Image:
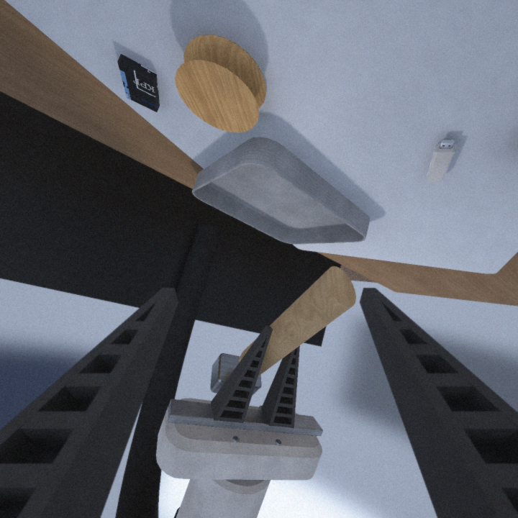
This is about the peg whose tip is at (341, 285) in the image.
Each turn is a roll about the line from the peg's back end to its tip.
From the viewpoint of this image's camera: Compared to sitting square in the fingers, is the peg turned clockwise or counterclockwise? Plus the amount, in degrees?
clockwise, 6.2 deg
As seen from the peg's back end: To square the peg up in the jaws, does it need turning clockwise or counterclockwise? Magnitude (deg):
clockwise, 6.2 deg
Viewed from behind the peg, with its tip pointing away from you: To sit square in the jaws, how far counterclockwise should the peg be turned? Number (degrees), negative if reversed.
-6.2
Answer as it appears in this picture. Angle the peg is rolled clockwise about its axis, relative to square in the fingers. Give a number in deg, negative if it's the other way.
6.2
